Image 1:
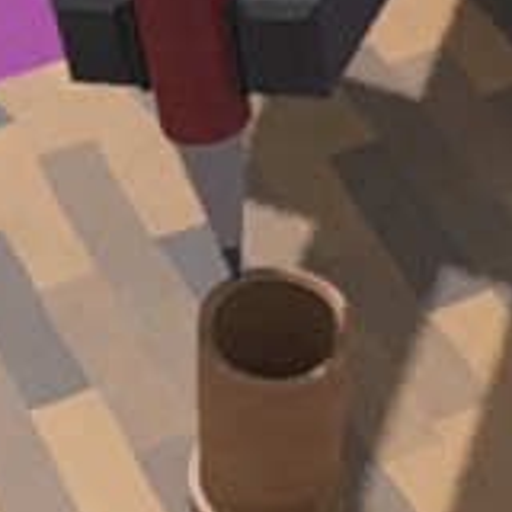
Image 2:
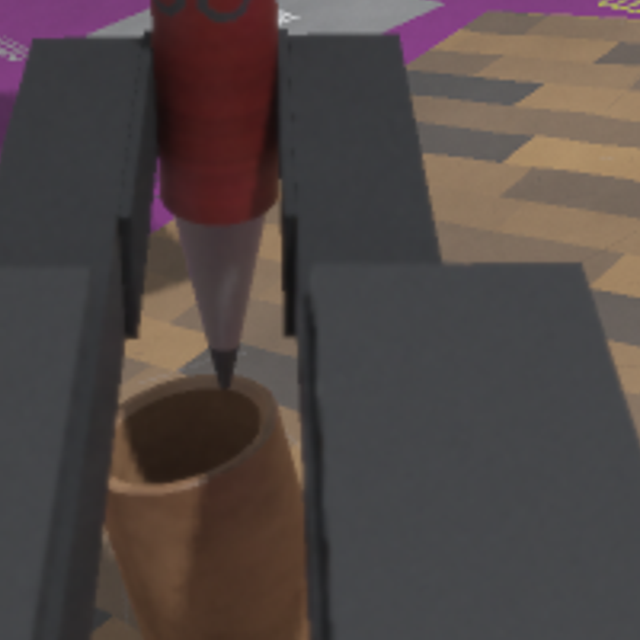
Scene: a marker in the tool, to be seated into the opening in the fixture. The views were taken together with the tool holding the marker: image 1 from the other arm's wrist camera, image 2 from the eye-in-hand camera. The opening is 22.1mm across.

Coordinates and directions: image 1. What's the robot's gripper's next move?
Tilt the marker's top 10° right and 11° to the near side, pivoting on its lower end. Shift the marker 6.9 mm right and 4.6 mm to the near side. Then push it straight in.
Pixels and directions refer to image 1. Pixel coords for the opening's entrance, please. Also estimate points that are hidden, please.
(275, 324)
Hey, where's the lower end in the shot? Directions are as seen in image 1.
(236, 277)
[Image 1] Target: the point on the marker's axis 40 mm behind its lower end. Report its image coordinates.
(194, 57)
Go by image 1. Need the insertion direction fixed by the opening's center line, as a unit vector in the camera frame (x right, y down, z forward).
[-0.01, 0.49, 0.87]
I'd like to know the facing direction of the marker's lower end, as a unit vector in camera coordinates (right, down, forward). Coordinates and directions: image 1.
[0.16, 0.64, 0.75]
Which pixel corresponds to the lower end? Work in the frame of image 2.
(224, 386)
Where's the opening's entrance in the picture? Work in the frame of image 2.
(179, 428)
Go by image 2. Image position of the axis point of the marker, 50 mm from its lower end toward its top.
(215, 43)
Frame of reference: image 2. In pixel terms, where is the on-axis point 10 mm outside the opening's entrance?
(160, 365)
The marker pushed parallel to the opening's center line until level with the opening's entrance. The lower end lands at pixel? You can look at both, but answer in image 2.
(236, 426)
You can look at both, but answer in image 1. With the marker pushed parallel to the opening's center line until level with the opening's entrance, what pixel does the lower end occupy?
(236, 302)
